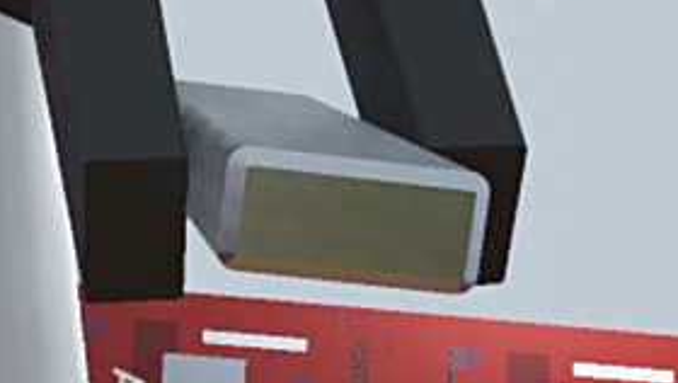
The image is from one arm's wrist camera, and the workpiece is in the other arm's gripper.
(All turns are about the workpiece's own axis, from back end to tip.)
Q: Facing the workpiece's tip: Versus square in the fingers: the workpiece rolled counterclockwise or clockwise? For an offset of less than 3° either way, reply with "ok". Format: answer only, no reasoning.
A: Clockwise
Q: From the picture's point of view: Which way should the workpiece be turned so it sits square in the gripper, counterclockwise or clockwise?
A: Counterclockwise
